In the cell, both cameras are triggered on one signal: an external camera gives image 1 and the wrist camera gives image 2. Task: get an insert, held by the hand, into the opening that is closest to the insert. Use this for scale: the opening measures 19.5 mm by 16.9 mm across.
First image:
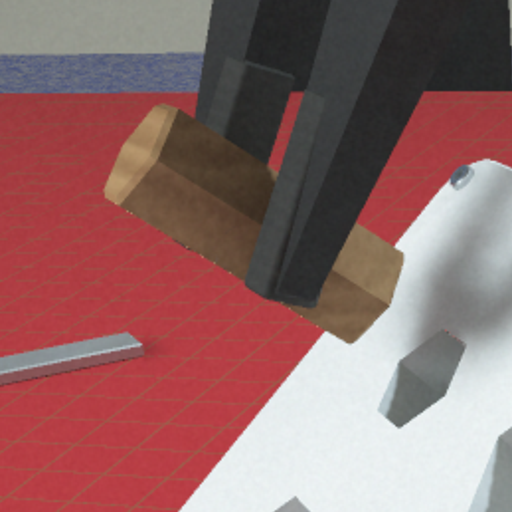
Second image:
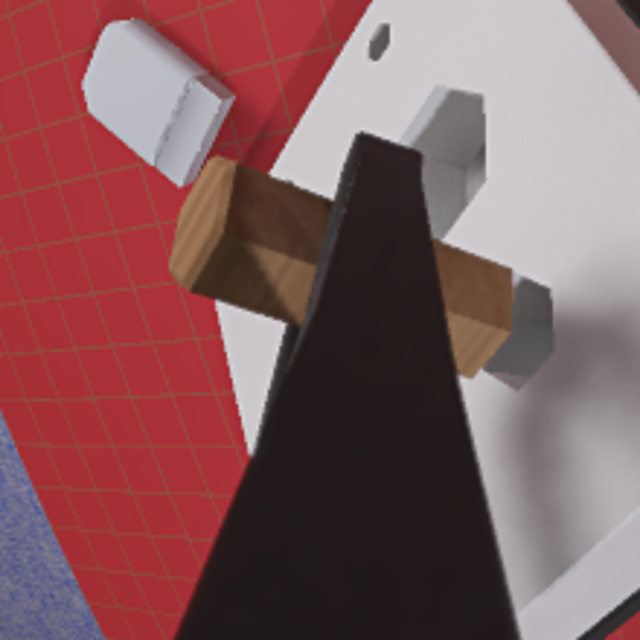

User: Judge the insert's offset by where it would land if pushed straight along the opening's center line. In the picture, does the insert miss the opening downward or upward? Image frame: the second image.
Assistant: It misses upward in the picture.

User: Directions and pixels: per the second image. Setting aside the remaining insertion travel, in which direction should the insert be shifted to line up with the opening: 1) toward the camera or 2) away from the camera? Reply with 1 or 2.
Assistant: 2

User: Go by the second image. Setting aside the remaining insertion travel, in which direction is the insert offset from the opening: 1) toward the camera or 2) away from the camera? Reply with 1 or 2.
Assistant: 1

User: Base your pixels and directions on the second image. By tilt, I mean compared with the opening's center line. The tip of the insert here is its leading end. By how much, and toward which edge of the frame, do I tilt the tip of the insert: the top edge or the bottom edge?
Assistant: 7° toward the top edge

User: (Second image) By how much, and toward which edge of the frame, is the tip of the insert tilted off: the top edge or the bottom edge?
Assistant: 7° toward the bottom edge

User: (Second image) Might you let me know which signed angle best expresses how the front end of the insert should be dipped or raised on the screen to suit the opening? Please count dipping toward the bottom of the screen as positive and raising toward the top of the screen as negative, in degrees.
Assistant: -7°

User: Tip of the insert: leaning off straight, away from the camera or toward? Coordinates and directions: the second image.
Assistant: Toward

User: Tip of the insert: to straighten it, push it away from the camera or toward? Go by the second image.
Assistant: Away

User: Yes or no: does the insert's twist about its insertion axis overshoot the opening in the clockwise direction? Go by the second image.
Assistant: No

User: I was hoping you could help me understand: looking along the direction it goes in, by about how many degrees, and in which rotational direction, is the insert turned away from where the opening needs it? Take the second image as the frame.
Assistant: 3° counterclockwise
